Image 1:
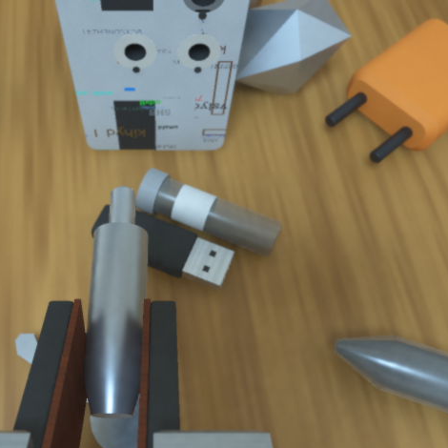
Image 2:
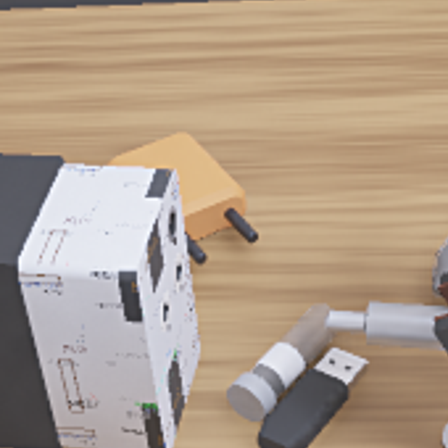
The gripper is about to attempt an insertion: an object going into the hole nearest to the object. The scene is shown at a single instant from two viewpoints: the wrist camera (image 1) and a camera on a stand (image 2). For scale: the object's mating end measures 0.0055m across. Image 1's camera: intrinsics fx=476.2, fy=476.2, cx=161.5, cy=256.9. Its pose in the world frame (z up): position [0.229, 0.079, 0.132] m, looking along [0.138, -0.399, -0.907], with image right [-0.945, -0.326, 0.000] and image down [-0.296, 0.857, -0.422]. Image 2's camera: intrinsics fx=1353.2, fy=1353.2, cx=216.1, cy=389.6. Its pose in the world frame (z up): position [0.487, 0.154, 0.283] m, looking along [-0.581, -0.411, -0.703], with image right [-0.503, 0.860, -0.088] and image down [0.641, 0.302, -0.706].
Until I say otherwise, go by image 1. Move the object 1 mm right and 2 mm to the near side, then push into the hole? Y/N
No. That move goes the wrong way. Shift the object 1 mm right and 2 mm to the far side. Then push it straight in.
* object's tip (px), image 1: (123, 191)
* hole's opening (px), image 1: (135, 52)
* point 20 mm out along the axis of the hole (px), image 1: (133, 111)
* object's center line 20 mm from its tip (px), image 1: (119, 275)
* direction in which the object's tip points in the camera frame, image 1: [0.01, -0.90, 0.43]
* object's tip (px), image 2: (326, 320)
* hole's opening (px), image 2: (165, 311)
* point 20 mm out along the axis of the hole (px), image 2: (237, 316)
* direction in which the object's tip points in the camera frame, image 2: [-0.97, -0.08, 0.21]
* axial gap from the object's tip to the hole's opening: 44 mm
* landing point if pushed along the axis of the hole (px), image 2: (163, 309)
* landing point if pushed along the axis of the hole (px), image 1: (129, 45)
